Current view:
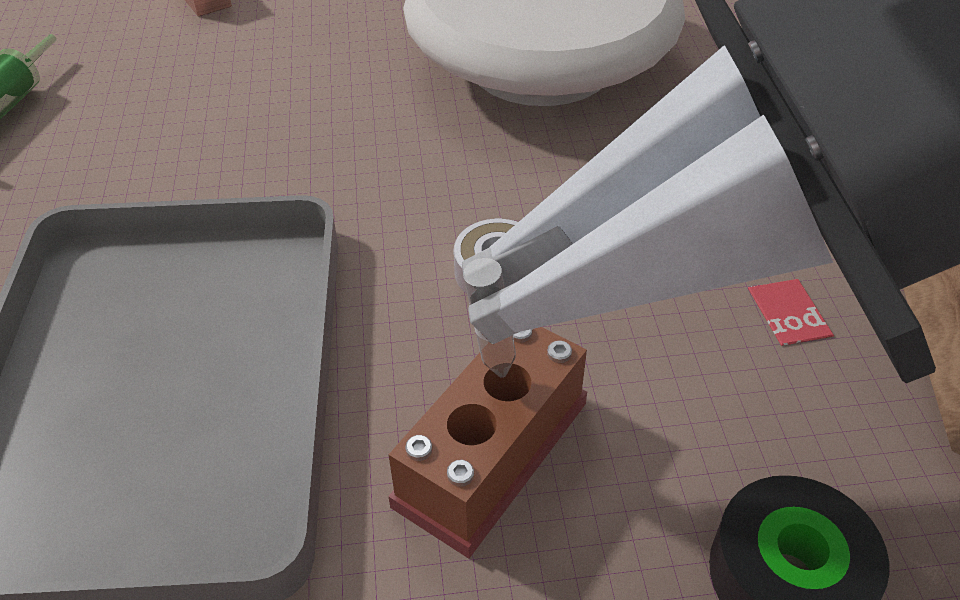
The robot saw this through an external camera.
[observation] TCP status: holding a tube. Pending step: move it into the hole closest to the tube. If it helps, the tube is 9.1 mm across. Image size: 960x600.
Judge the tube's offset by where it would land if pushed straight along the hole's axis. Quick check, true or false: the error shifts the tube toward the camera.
False
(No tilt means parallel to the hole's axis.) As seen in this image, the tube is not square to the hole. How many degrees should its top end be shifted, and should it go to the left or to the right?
7 degrees, to the right
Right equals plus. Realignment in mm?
1 mm
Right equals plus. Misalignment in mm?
-1 mm
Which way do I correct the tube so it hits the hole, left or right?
right
